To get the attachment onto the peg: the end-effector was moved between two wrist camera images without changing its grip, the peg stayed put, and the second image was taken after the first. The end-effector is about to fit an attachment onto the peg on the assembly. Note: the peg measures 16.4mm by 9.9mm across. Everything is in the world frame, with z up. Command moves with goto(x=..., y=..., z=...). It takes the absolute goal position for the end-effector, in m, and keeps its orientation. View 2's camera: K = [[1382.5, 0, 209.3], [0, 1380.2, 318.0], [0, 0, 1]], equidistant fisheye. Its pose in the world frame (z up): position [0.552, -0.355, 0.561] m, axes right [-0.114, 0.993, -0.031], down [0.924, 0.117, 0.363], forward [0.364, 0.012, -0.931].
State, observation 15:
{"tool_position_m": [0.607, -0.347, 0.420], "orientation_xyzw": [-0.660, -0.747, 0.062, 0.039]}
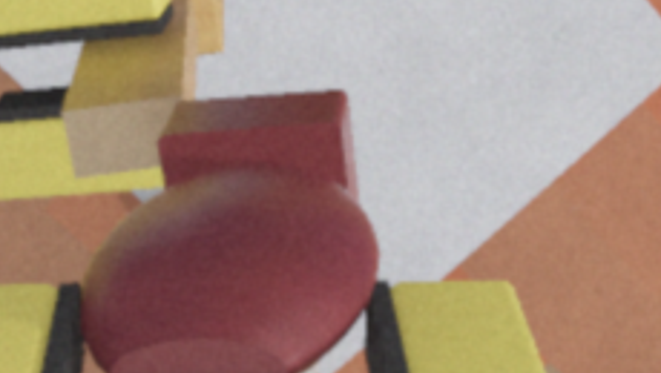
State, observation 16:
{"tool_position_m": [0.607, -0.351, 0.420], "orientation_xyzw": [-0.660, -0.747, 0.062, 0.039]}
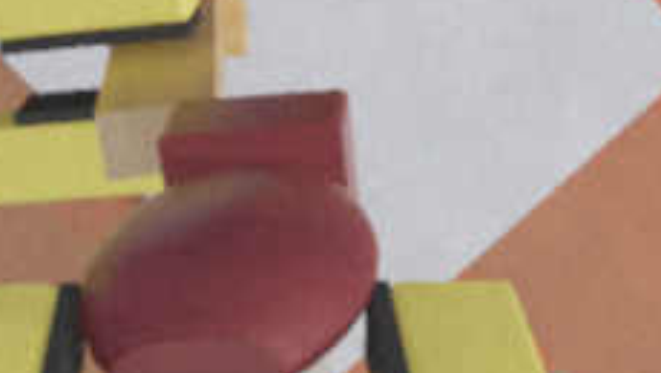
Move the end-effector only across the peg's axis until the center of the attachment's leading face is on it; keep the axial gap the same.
goto(x=0.608, y=-0.366, z=0.420)
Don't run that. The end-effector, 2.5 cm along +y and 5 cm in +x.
goto(x=0.657, y=-0.326, z=0.420)
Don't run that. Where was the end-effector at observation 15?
[0.607, -0.347, 0.420]
